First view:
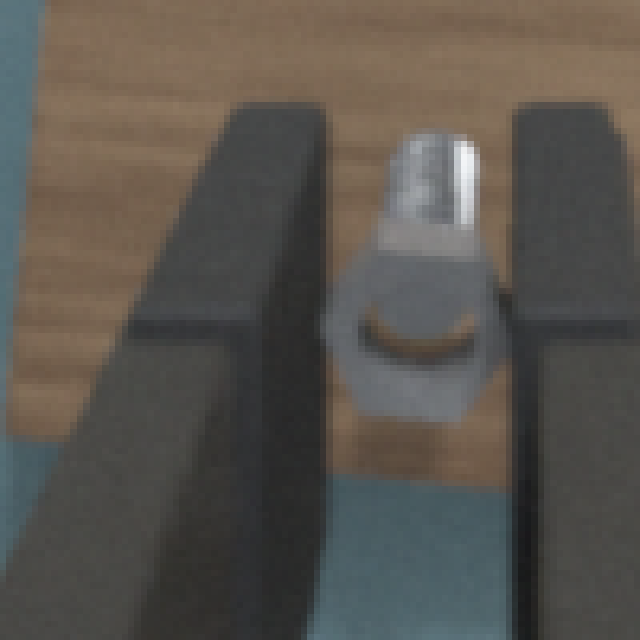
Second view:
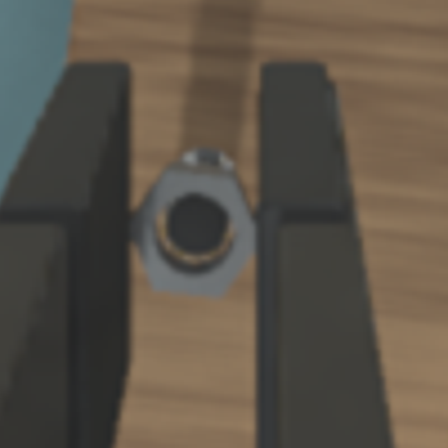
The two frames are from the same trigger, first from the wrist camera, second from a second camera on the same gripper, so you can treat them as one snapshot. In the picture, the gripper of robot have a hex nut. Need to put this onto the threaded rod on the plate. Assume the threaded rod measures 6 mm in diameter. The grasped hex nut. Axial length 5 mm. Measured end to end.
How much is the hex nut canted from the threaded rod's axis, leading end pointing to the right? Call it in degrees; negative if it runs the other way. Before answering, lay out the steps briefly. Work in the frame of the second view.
Leading end at (196, 221)
10 mm back along its center line: (191, 247)
If it were straight, that would be at (191, 247)
The difference has a component of 0.3 px to the right
At about 12.63 px/mm, that's 0.3 / 12.63 = 0.0 mm
Its back end leans asin(0.0 / 10) = 0° that way
Answer: 0
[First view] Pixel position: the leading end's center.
(421, 301)
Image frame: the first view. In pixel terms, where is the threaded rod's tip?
(421, 295)
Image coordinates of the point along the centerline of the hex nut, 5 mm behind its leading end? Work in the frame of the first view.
(417, 336)
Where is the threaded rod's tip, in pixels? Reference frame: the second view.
(196, 224)
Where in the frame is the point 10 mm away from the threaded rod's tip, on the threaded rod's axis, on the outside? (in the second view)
(191, 251)
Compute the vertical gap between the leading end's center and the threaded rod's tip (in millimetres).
0.2
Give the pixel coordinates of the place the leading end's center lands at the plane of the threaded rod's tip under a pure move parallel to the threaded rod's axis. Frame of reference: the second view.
(196, 220)
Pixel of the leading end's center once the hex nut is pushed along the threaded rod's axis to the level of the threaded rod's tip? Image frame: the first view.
(421, 300)
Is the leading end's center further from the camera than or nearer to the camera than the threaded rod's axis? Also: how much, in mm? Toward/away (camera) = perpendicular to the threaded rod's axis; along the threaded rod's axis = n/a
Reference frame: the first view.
0.3 mm further
